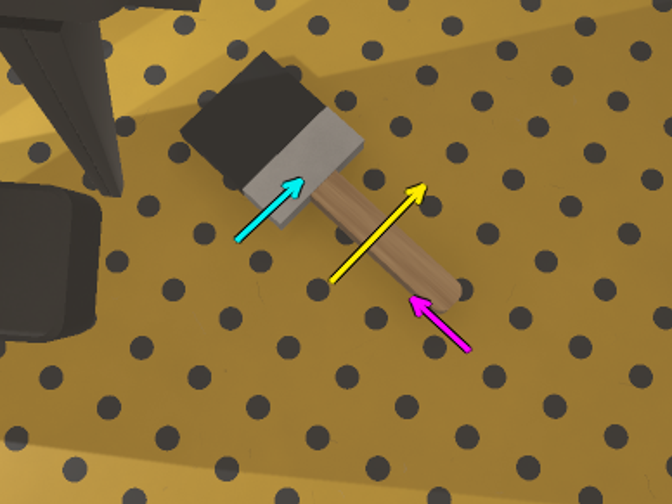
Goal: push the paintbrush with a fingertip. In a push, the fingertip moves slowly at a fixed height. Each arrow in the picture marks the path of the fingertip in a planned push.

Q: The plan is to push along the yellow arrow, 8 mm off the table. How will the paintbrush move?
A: It slides, and turns counterclockwise by about 30° (seen from above).
